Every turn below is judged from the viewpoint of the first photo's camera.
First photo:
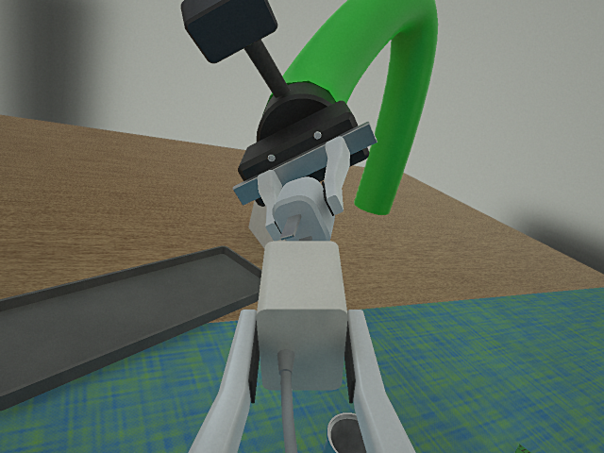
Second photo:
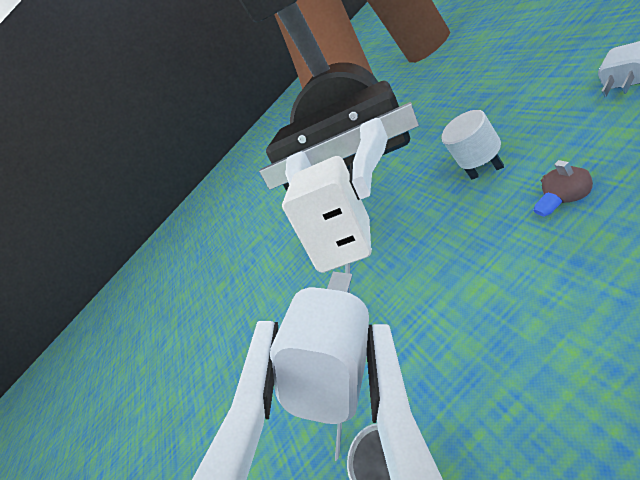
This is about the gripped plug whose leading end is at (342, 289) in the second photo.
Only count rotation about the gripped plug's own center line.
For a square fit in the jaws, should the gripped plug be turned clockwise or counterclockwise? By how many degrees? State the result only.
counterclockwise, 2.7°

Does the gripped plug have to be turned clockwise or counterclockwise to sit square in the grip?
counterclockwise
